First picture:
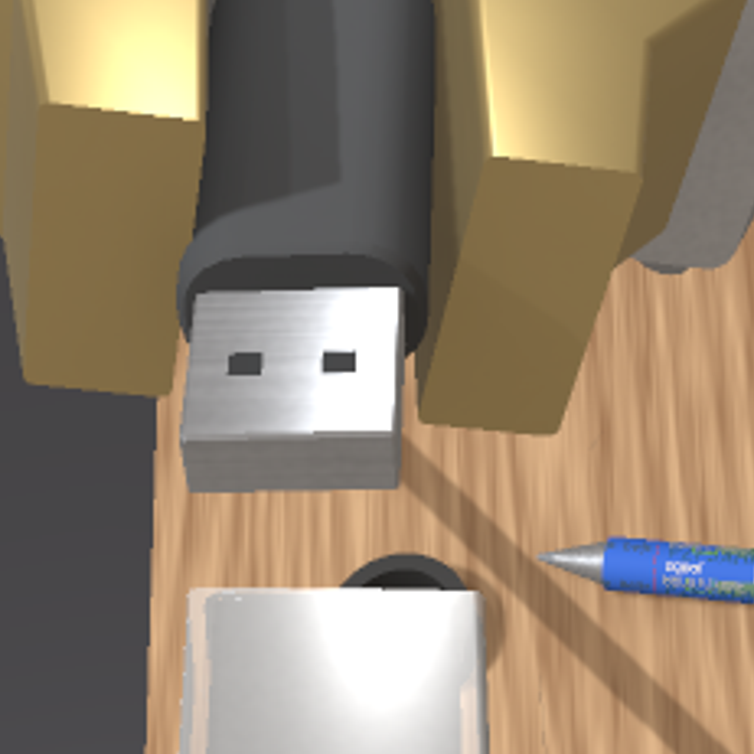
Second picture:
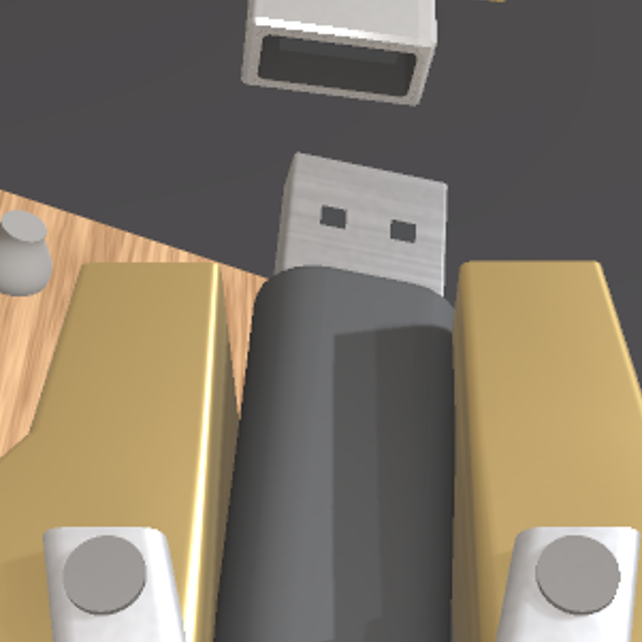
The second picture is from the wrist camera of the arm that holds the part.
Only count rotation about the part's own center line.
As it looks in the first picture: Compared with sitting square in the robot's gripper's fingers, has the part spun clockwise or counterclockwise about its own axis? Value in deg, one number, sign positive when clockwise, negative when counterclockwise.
-13
